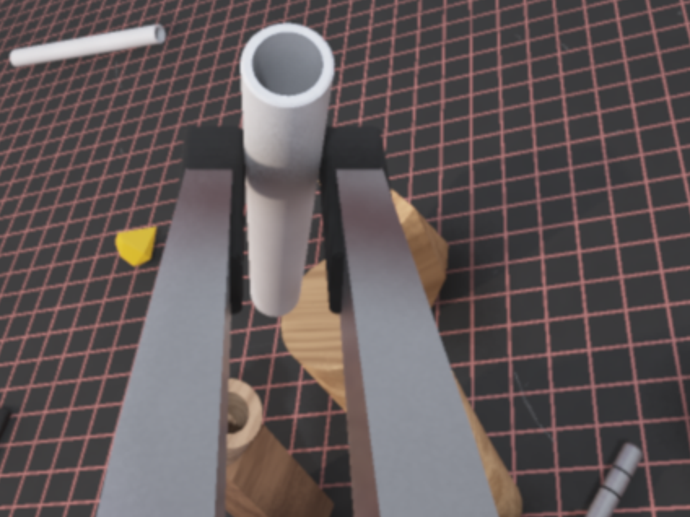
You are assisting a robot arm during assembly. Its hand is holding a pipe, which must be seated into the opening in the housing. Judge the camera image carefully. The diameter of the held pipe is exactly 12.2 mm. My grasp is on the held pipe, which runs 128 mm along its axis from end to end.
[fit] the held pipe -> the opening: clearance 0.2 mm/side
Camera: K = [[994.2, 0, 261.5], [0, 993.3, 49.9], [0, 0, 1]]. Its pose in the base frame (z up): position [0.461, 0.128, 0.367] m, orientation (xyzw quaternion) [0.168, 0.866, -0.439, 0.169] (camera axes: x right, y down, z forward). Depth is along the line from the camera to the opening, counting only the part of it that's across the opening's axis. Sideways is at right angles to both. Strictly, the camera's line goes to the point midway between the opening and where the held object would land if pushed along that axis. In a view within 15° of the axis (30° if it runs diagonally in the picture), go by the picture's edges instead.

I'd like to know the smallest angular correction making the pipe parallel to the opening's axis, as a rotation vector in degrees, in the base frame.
[3, -10, 7]

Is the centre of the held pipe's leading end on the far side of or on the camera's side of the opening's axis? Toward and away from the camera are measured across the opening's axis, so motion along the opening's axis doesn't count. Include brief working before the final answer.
Tip at x=275, y=291, opening at x=229, y=412
Gap along the axis ≈ 74.8 mm
Pushed straight in, it lands at x=231, y=378
Its miss has a component of 31.1 px away from the camera
Scale that way ≈ 3.3 px/mm
Offset = 31.1 / 3.3 = 9.4 mm
Answer: far side

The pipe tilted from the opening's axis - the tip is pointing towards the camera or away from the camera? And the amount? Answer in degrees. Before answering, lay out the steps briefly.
Tip at x=275, y=291
50 mm back along its center line: x=278, y=233
If it were straight, that would be at x=319, y=204
The difference has a component of 42.6 px towards the camera
At about 4.43 px/mm, that's 42.6 / 4.43 = 9.6 mm
Its tail end leans asin(9.6 / 50) = 11° that way, so its tip points away from the camera
Answer: away, 11°

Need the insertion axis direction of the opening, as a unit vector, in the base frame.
[0.51, -0.38, -0.77]

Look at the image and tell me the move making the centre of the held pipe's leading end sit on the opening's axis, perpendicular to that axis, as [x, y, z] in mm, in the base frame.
[3.4, 9.5, -2.5]

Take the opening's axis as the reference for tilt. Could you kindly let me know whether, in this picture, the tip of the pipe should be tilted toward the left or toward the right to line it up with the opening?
The tip should be tilted toward the left.
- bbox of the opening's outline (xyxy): [208, 391, 249, 434]
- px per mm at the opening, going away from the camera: 3.4
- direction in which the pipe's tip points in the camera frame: [0.00, 0.45, 0.89]
